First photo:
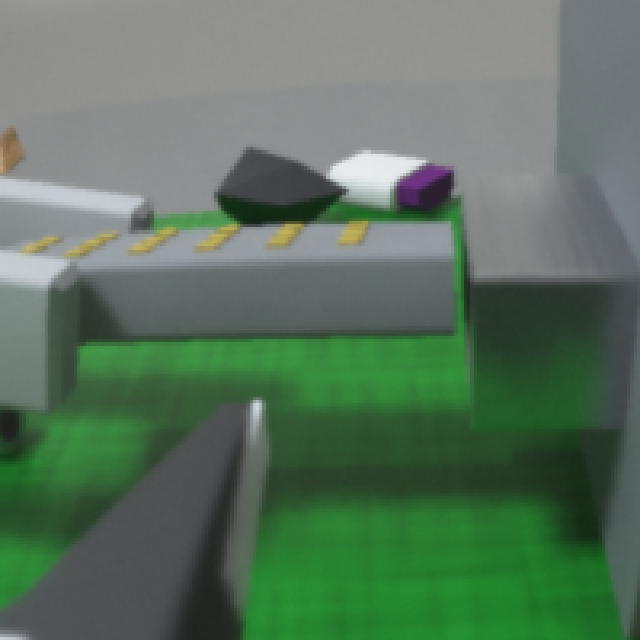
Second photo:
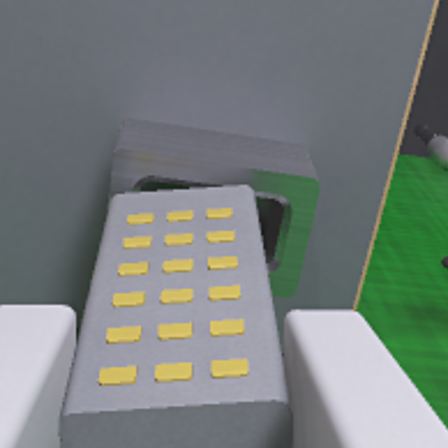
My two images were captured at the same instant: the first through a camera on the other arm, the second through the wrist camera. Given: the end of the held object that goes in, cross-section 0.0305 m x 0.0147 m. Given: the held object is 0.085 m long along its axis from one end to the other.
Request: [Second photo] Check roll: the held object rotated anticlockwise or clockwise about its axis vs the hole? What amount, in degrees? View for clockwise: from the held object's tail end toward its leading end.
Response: anticlockwise, 13°
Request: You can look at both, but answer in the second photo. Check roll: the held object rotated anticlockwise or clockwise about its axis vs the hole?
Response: anticlockwise
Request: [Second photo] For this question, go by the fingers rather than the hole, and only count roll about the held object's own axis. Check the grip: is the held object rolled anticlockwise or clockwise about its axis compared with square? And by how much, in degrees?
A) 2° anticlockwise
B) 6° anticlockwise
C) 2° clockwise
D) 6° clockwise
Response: B
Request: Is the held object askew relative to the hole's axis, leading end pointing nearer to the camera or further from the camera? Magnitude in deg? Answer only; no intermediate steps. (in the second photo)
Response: 0°
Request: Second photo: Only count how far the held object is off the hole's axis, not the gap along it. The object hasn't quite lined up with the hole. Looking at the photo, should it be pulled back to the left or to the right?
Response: It should be pulled back to the right.
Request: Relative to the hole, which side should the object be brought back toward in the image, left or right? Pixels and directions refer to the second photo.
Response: Right
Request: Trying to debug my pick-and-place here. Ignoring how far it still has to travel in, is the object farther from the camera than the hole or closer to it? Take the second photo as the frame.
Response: Closer
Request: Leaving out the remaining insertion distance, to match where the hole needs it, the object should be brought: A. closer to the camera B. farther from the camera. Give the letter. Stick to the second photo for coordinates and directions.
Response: B
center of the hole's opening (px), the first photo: (466, 293)
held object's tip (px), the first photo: (453, 274)
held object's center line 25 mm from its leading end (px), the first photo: (310, 277)
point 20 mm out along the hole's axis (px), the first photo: (348, 296)
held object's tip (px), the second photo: (184, 222)
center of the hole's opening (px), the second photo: (208, 227)
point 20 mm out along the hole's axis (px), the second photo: (210, 264)
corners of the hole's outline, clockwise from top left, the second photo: (140, 181), (286, 203), (272, 269), (132, 250)
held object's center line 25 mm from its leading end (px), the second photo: (183, 269)
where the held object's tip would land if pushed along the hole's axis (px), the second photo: (184, 218)
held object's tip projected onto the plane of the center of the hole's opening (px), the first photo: (465, 274)
